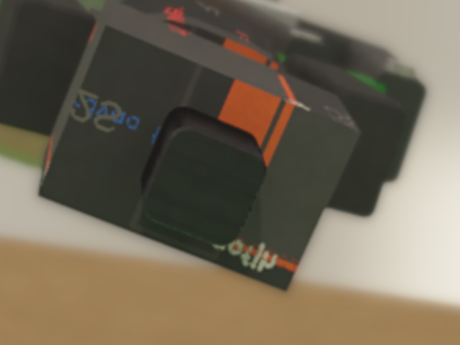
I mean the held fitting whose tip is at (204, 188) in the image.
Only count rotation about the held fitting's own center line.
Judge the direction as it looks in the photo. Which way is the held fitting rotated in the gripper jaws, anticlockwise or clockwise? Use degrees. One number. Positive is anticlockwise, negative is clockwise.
-6
